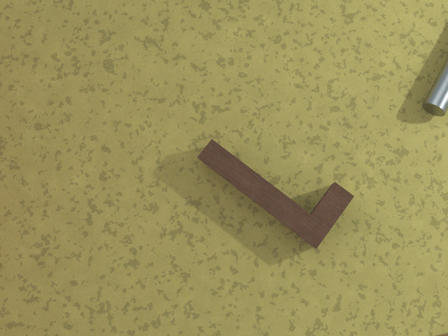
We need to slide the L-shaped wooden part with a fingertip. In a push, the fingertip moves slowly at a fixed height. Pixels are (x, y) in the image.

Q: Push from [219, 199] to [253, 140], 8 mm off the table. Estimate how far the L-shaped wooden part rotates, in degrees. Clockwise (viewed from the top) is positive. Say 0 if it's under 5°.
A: 43
